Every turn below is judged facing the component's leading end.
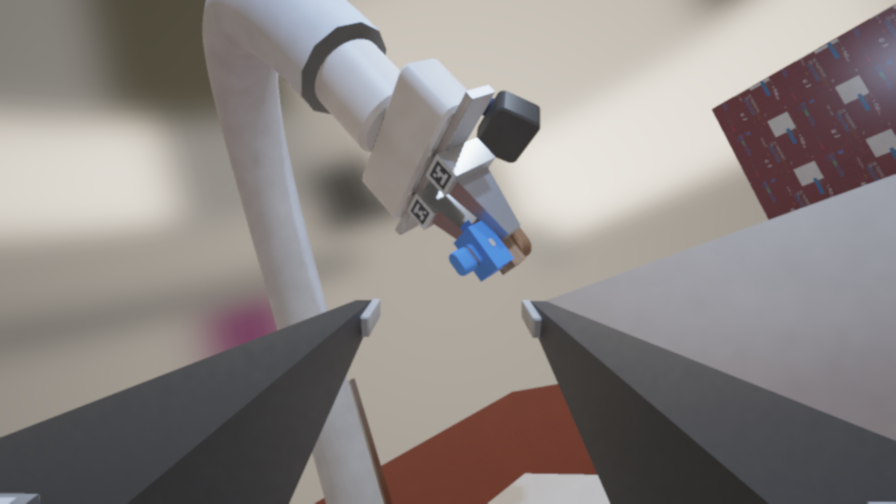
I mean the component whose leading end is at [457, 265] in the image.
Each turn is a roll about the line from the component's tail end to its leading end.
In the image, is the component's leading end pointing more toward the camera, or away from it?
Toward
